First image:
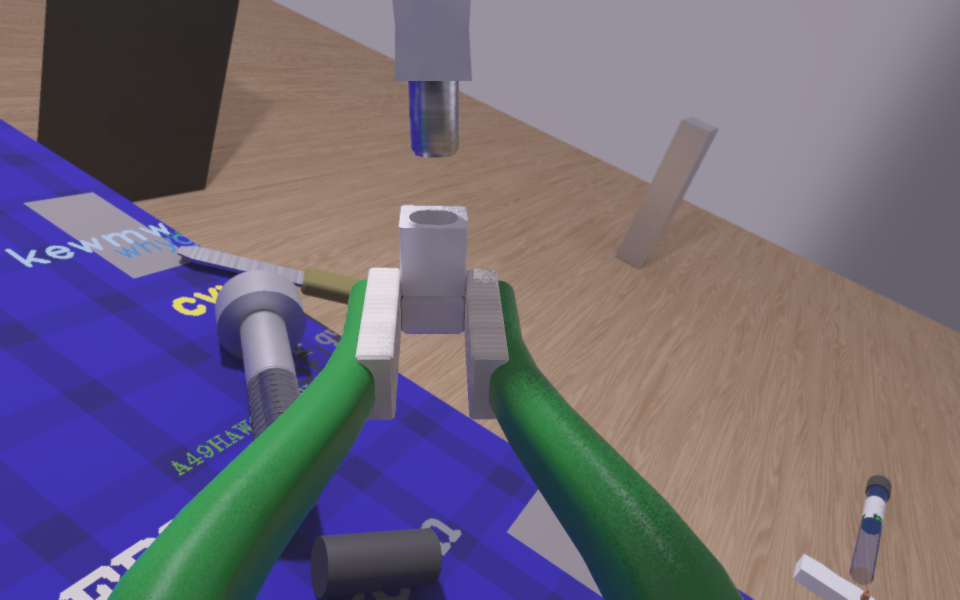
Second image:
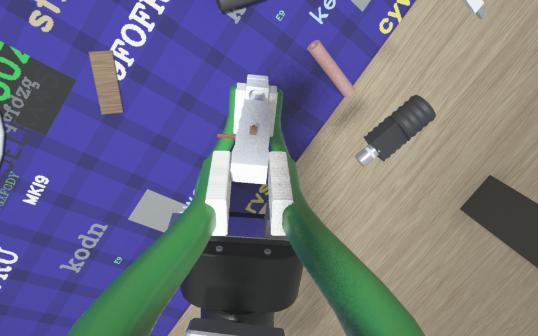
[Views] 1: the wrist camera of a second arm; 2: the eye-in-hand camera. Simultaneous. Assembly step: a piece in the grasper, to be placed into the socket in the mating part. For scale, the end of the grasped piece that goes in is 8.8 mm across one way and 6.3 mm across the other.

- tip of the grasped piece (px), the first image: (435, 153)
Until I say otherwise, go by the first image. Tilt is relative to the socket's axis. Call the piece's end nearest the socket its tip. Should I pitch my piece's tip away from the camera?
Yes.
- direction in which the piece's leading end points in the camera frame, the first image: [-0.01, 0.89, 0.46]
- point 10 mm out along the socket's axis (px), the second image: (256, 102)
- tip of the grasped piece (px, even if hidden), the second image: (257, 99)
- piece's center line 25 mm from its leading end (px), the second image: (255, 114)
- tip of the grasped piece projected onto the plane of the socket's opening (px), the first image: (434, 212)
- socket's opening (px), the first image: (433, 216)
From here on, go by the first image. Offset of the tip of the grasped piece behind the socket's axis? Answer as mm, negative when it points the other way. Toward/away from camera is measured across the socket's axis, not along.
+1.9
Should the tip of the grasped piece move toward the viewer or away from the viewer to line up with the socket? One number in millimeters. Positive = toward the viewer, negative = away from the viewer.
+1.9
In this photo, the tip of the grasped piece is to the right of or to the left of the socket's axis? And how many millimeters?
right, 0.1 mm
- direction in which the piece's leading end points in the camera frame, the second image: [0.01, -0.44, 0.90]
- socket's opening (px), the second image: (256, 95)
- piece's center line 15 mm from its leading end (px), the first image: (433, 67)
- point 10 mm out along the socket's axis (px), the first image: (434, 166)
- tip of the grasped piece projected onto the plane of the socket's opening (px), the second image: (257, 92)
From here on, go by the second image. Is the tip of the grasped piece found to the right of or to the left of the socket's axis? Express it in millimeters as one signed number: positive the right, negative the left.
+0.2
